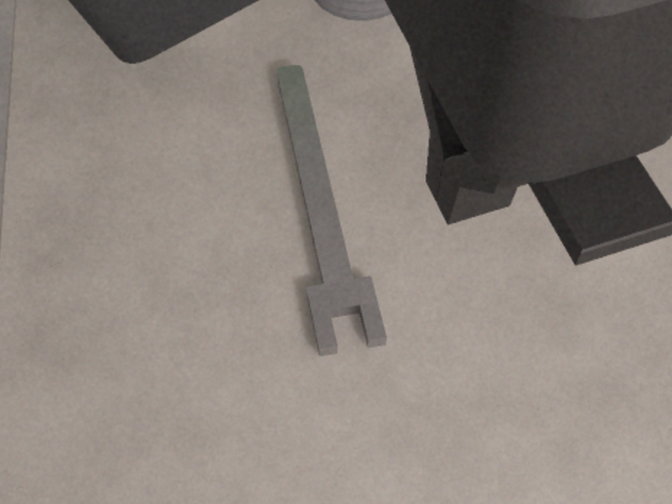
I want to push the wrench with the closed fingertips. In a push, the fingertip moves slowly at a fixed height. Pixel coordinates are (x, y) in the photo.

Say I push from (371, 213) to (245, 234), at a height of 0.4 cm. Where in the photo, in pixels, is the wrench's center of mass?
(320, 208)

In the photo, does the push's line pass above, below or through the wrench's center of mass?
Below it

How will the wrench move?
It slides, and turns clockwise by about 25° (seen from above).
